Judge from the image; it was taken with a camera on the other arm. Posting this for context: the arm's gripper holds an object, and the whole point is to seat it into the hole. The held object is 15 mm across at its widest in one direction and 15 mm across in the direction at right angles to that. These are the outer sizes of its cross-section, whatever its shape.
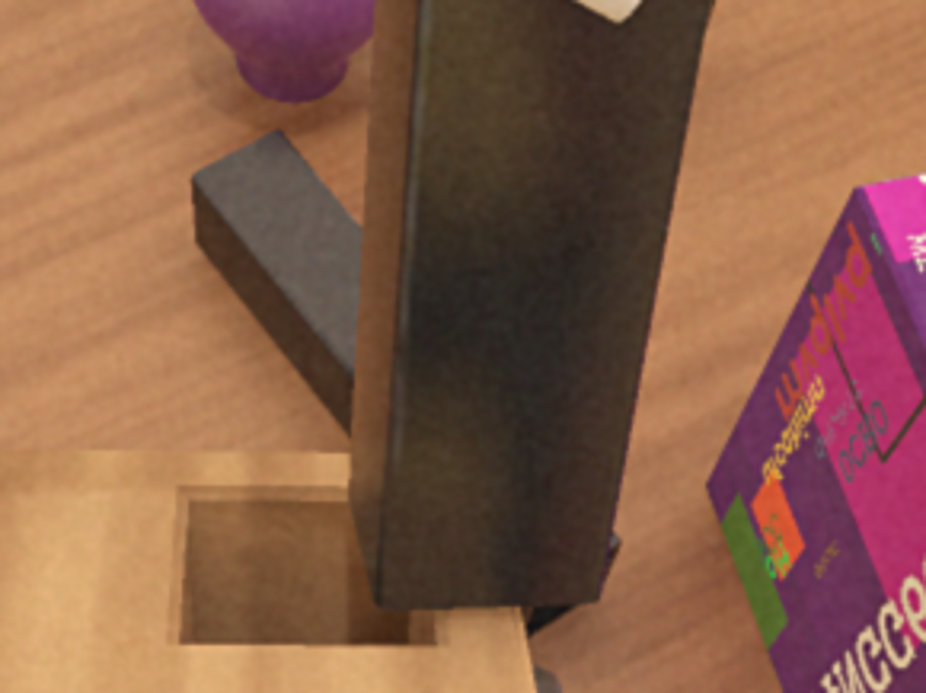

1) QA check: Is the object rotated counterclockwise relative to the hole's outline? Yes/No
Yes
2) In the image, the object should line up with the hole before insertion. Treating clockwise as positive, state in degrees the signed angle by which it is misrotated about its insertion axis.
-5°
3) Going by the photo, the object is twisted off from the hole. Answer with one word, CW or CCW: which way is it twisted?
CCW
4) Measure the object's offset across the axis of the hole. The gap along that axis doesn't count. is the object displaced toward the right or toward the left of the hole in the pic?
toward the right
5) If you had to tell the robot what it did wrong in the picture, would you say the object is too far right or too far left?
I'd say it's too far right.
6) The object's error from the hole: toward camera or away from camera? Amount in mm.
Away from camera, 1.8 mm.
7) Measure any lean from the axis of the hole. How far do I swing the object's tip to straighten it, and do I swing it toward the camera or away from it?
3°, away from the camera
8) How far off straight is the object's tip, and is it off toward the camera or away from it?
3°, toward the camera
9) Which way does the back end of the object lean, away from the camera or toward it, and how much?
Away from the camera, 3 degrees.
